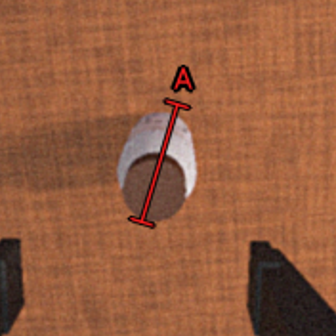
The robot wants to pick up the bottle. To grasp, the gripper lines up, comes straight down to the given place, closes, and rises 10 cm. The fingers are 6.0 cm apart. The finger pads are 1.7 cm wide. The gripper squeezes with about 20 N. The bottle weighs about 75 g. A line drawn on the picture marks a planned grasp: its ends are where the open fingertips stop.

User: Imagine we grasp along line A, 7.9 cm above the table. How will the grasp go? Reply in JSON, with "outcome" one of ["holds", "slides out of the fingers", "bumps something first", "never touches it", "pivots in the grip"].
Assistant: {"outcome": "holds"}
